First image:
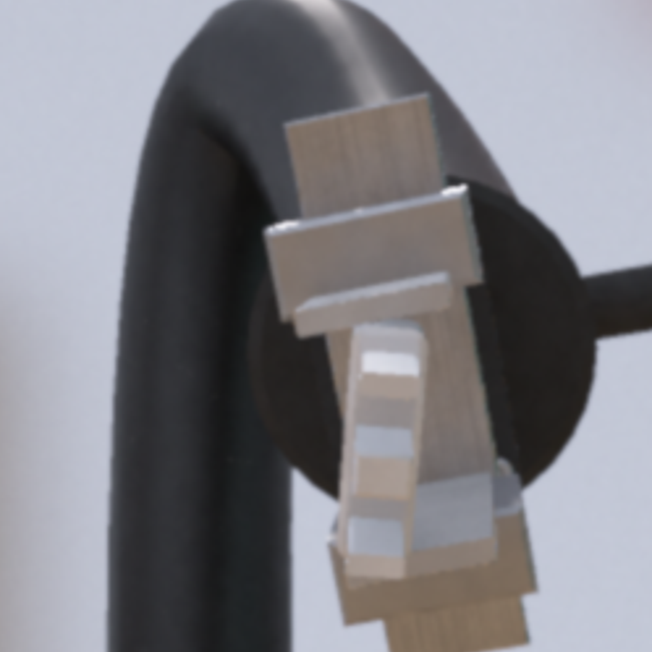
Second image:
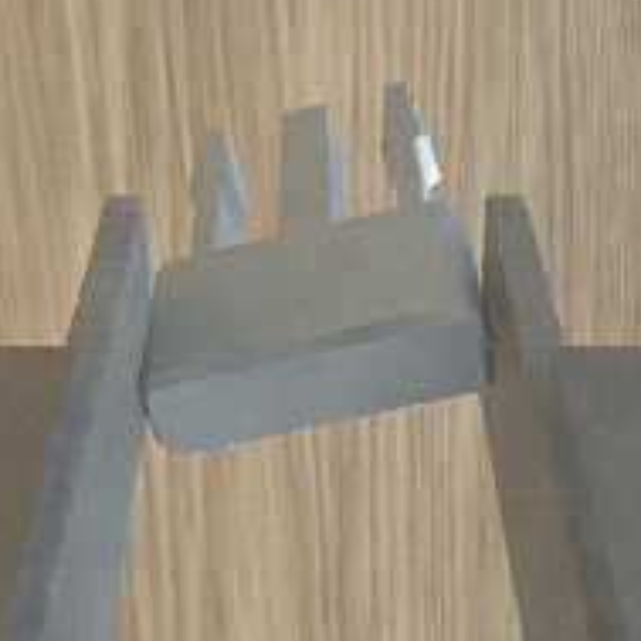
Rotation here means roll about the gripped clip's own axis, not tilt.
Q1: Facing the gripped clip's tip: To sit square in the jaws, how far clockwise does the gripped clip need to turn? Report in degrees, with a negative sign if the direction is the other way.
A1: -15
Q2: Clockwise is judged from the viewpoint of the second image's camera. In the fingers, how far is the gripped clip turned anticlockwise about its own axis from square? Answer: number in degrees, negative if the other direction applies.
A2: 15
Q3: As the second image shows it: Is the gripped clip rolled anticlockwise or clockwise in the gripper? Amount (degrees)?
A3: Anticlockwise, 15°
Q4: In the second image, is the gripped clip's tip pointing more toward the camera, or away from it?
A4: Away
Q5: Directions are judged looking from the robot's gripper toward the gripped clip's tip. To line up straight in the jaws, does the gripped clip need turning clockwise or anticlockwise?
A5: Clockwise
